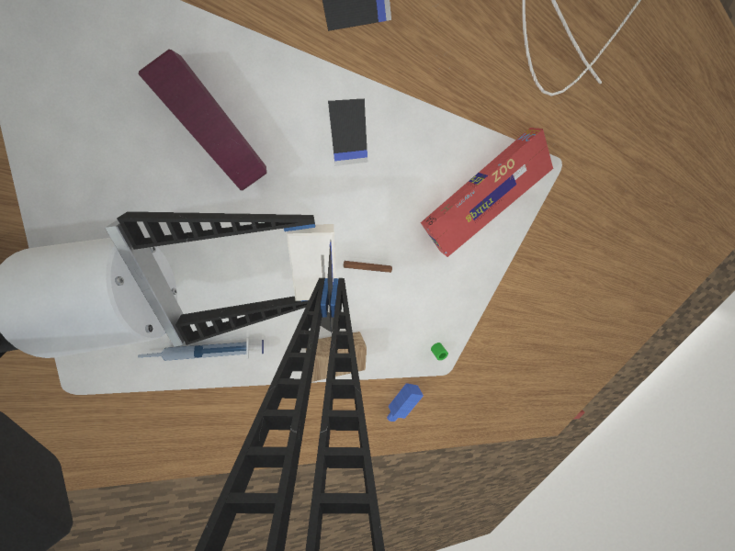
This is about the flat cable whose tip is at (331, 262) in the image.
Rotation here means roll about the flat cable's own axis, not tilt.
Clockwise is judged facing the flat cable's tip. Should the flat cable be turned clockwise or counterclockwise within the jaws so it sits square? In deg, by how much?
Counterclockwise, 1 deg
